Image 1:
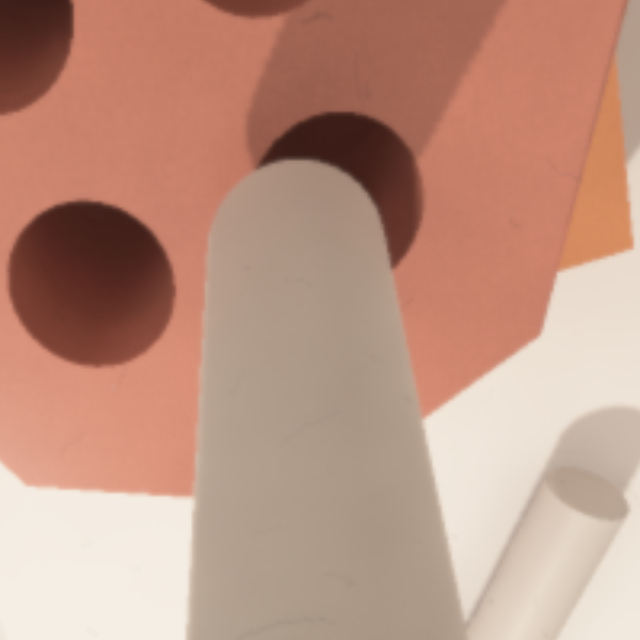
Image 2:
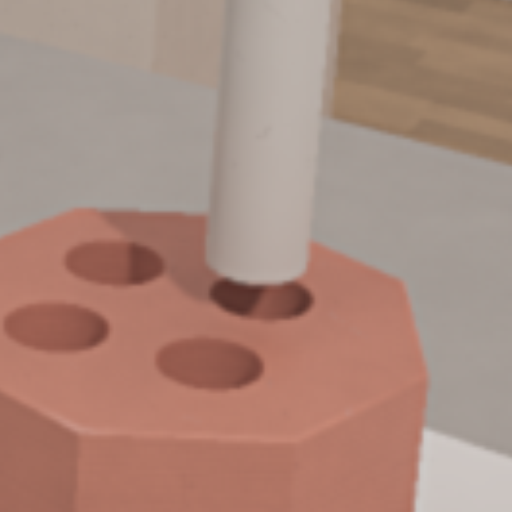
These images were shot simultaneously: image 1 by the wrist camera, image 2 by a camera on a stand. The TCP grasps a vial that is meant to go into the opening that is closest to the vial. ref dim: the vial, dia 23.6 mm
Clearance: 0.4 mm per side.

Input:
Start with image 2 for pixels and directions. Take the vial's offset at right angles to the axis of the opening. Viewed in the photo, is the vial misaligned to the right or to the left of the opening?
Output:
Left
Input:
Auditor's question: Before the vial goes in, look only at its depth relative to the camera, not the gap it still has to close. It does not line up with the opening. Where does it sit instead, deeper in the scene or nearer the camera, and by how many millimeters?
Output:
Nearer the camera, 5.8 mm
